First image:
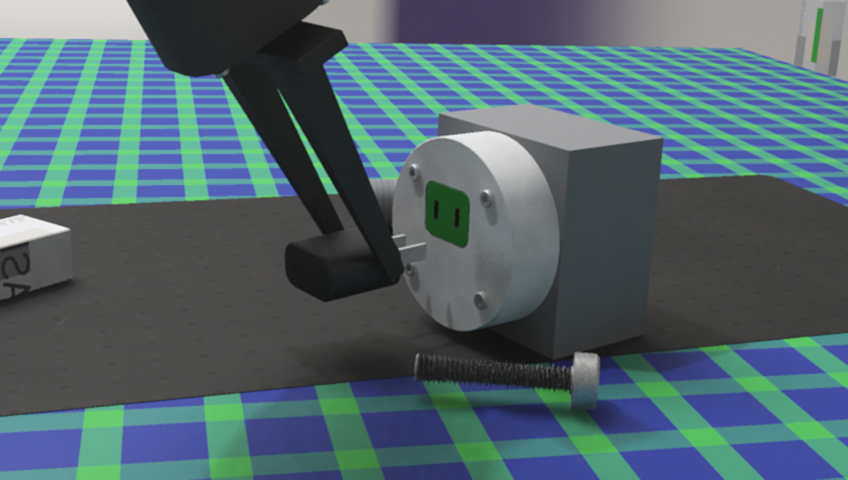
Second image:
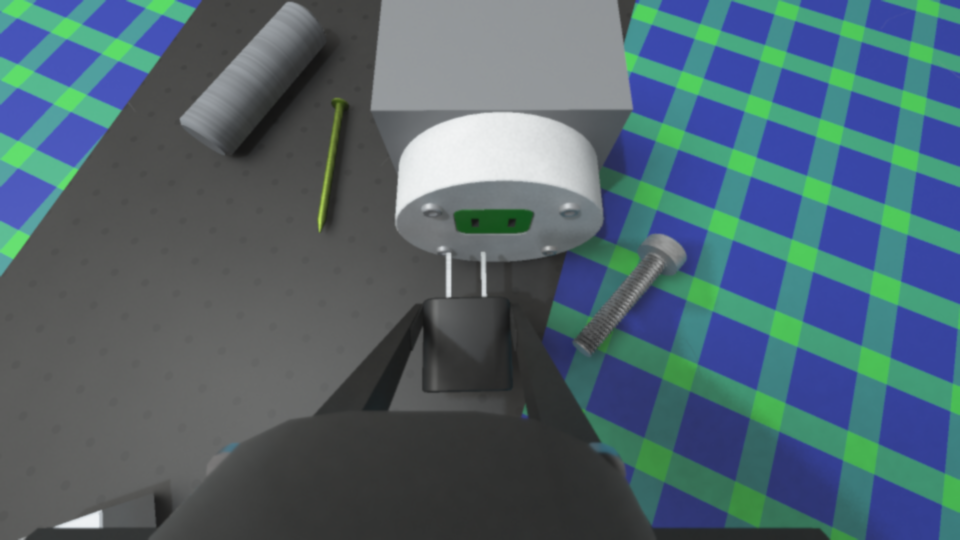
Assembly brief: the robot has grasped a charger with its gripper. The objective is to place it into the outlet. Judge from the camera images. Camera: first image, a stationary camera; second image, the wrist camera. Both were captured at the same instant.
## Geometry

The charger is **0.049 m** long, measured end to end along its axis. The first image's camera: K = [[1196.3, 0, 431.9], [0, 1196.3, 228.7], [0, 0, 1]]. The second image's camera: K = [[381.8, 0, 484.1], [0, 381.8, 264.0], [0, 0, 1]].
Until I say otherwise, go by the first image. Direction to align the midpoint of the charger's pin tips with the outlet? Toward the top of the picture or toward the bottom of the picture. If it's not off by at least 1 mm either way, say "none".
up
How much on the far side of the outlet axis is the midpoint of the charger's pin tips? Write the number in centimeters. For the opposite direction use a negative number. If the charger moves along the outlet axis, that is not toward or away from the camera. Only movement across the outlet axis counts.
1.4
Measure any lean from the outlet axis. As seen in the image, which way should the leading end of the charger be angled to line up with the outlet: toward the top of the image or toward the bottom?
bottom
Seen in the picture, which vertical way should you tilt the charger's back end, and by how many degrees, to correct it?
Up, 2.2°
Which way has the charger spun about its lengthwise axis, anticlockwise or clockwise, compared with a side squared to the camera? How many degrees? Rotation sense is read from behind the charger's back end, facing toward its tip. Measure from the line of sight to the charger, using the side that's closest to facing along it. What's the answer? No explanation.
clockwise, 22.9°
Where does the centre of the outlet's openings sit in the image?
x=446, y=214
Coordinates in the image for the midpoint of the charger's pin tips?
x=415, y=246
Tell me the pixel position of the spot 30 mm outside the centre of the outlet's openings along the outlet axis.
x=380, y=225
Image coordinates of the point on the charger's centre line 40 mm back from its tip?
x=327, y=267
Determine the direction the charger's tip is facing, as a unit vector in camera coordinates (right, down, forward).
[0.78, -0.18, 0.60]
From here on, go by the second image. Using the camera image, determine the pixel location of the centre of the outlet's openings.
x=493, y=222
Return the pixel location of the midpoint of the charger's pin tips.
x=466, y=253
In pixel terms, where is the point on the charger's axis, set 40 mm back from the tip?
x=467, y=363
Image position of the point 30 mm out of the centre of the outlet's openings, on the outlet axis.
x=494, y=308
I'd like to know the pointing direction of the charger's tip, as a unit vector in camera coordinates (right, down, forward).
[-0.02, -0.96, 0.27]
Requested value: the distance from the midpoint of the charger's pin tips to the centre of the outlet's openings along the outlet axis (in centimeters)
0.6 cm
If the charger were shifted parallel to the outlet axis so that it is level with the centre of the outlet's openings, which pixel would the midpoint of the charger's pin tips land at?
x=466, y=238
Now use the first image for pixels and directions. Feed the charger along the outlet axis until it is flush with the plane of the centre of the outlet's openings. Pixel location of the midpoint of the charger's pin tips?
x=428, y=244
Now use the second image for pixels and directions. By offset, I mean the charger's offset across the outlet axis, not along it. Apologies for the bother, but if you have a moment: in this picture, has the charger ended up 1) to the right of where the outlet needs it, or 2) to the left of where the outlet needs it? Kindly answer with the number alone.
2
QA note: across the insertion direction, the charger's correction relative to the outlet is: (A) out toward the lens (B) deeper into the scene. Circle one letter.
A
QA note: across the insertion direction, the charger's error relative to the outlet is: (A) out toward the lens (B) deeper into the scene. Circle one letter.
B
